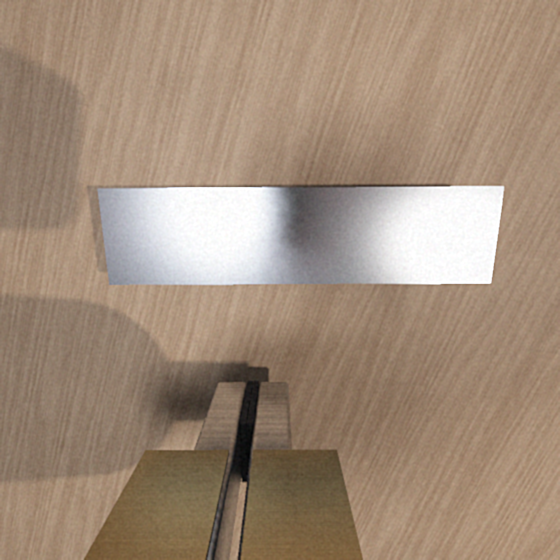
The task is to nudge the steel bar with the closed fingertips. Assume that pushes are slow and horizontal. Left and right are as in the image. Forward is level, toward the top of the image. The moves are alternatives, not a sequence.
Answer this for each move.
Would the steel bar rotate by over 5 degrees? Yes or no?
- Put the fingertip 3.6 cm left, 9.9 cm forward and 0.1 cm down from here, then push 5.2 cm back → Yes
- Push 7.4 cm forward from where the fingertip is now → Yes
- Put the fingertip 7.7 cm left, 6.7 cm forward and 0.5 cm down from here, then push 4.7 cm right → No
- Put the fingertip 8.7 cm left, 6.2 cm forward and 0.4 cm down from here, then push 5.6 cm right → No
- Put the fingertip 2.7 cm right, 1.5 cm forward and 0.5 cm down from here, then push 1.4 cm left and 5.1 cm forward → No
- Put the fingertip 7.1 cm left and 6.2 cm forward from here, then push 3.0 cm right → No
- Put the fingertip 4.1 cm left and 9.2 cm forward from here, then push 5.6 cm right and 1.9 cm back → No
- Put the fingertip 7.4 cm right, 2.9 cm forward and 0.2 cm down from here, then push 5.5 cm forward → Yes
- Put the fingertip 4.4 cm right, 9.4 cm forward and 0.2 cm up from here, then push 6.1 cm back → Yes
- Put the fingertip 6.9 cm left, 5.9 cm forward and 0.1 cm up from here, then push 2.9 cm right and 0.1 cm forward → No
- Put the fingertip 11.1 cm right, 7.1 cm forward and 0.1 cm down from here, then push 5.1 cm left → No
